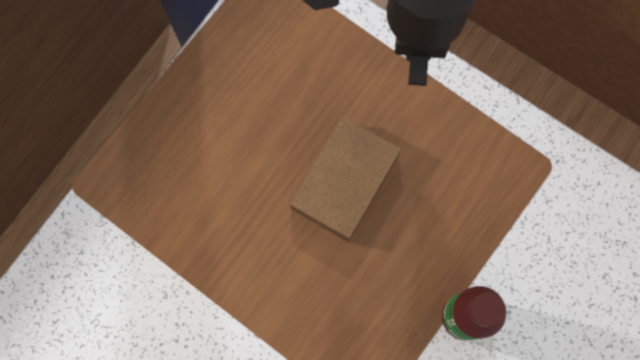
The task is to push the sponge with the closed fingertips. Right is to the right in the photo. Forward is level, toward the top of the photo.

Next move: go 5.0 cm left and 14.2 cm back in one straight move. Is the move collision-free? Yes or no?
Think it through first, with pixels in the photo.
Path of the gripper's tip: (415, 52) to (363, 203)
Height above the table: 9.9 cm to 9.9 cm
Nothing is in the way.
Answer: Yes
